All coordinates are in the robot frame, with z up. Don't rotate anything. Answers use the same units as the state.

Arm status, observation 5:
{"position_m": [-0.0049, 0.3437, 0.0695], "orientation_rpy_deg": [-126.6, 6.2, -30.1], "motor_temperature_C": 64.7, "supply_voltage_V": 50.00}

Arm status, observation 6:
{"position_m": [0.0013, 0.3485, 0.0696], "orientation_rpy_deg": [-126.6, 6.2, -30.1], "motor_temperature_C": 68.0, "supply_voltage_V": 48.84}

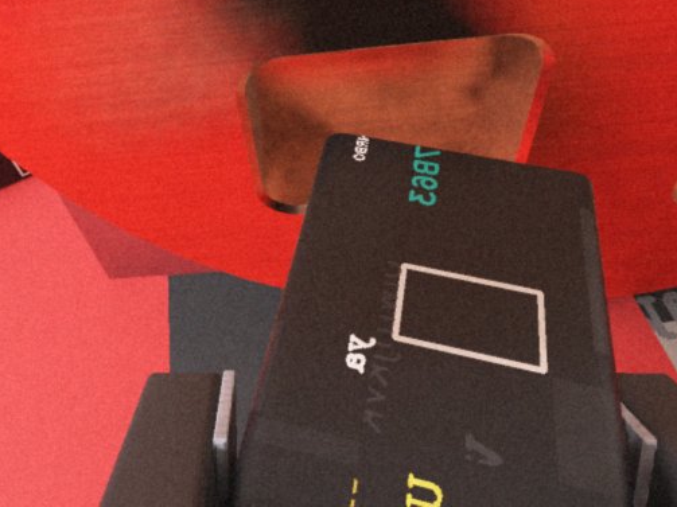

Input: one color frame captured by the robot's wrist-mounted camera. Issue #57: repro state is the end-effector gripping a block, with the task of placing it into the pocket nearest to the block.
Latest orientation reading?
[-126.6, 6.2, -30.1]
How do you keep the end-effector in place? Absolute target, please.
[0.0013, 0.3485, 0.0696]
